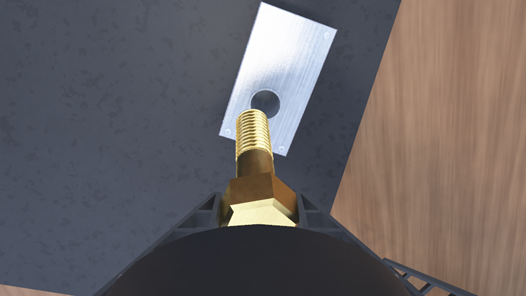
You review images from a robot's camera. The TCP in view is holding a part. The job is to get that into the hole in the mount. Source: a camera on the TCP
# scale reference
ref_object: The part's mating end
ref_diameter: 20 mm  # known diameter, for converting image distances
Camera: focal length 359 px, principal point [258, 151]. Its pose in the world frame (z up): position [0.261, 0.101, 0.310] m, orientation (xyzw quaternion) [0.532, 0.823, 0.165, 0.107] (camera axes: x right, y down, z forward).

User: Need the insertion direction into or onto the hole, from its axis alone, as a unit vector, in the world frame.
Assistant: [0.00, 0.00, -1.00]
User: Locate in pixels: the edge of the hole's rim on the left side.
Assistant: [250, 105]
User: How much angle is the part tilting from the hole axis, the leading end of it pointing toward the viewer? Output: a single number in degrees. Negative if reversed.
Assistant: 14.9
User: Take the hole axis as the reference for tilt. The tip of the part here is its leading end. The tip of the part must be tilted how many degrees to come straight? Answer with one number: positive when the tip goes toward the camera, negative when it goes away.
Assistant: -14.9°
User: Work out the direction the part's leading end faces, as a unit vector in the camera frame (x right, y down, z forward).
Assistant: [-0.05, -0.61, 0.79]
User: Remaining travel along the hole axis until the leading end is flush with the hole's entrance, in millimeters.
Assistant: Can't tell exactly from this far: probably 11 to 37 mm. A closer look would help.
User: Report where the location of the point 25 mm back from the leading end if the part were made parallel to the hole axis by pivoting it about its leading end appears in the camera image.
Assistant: [251, 136]
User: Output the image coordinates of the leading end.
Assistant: [252, 121]
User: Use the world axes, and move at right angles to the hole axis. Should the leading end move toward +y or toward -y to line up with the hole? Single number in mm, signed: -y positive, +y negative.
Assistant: -7
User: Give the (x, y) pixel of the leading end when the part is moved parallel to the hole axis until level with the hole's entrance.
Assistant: [252, 107]
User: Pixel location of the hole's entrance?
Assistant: [265, 104]
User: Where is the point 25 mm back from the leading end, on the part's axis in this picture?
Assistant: [253, 146]
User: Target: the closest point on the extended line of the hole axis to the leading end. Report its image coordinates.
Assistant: [266, 119]
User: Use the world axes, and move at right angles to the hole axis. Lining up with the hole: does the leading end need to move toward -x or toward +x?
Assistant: -x
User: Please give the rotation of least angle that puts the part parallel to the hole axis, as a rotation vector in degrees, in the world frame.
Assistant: [9, -12, 0]
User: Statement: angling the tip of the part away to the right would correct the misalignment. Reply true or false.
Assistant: true
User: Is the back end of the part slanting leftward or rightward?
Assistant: It slants rightward.
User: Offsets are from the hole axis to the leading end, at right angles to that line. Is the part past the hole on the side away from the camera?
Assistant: Yes
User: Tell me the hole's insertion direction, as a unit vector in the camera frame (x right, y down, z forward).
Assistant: [0.00, -0.39, 0.92]
